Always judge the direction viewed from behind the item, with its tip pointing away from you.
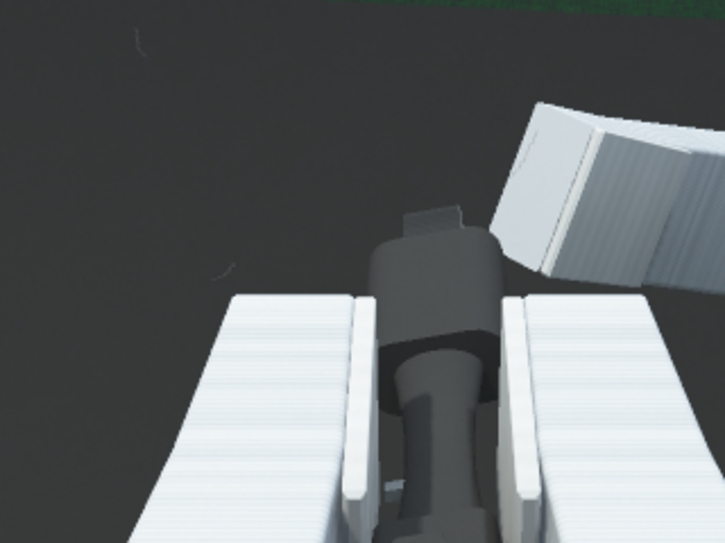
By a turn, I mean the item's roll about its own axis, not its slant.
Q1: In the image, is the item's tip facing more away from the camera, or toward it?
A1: Away
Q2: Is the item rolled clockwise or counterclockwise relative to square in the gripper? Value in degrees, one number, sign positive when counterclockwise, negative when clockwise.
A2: 12
